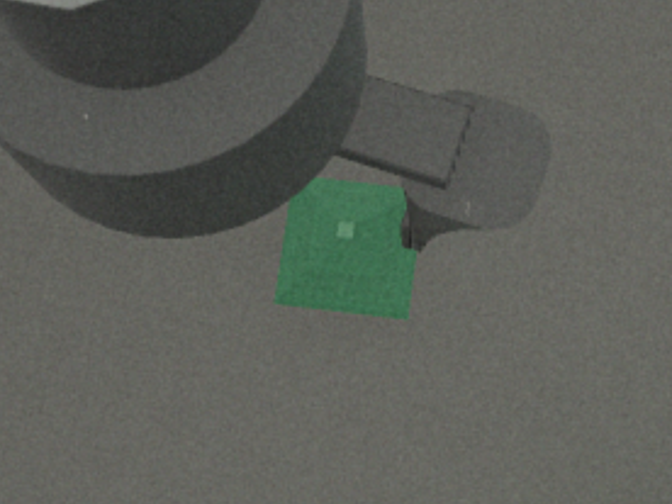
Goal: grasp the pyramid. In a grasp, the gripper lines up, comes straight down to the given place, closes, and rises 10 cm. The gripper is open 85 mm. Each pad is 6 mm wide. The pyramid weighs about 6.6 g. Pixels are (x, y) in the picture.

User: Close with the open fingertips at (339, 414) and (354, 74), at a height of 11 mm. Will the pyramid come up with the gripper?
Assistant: No.
